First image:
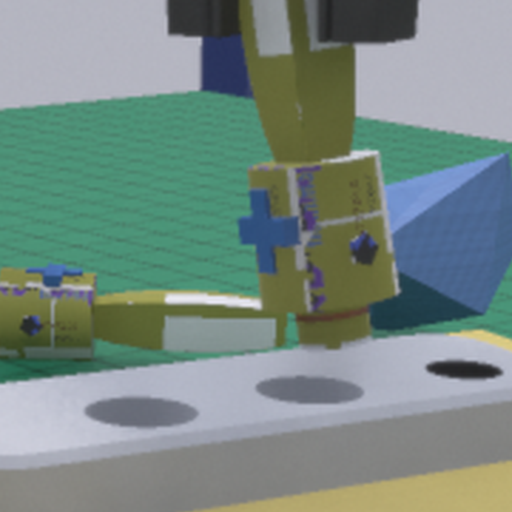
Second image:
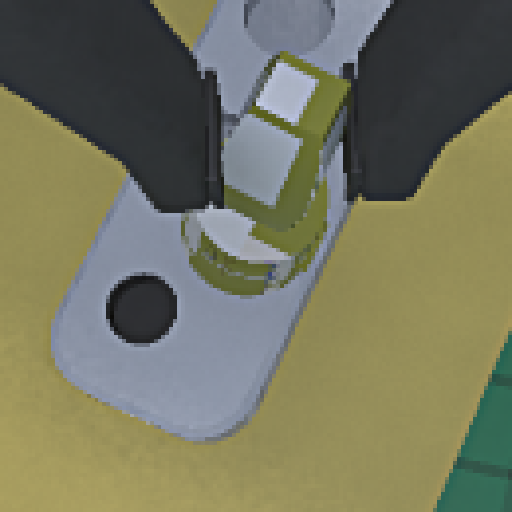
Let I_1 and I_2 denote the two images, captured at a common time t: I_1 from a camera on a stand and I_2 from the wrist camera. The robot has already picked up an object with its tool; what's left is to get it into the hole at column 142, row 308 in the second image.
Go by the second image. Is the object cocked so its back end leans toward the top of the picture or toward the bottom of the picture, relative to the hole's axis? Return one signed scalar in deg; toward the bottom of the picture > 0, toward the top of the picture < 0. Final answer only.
-1
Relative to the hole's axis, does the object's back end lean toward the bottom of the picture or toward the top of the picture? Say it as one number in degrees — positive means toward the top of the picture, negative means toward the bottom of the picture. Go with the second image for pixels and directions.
+1
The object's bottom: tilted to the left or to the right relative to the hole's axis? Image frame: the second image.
Left
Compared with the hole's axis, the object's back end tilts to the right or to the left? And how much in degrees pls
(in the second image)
Right, 10 deg
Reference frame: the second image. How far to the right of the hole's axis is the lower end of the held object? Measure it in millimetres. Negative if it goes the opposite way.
+17.5
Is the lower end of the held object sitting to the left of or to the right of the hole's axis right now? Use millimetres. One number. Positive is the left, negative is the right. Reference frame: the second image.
-17.5
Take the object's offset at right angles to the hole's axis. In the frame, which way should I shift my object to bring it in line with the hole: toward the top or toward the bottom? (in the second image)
bottom
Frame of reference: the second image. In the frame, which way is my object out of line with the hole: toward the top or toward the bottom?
top
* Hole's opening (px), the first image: x=463, y=369
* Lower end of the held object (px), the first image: x=335, y=343
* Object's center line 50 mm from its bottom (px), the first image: x=296, y=26
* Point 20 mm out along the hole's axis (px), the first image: x=471, y=246
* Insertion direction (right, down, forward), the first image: [-0.04, 0.96, 0.26]
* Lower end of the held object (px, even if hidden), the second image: x=242, y=241
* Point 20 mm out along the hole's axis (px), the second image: x=122, y=286
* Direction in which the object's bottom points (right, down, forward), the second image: [-0.15, 0.32, 0.94]
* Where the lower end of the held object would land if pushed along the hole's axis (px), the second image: x=244, y=246
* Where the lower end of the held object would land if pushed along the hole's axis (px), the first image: x=334, y=364
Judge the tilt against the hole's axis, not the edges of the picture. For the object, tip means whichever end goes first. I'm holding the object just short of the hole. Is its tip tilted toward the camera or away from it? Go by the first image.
Toward the camera.
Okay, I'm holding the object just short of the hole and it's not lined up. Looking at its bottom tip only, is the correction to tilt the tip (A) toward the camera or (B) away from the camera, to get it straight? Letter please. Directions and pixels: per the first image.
B
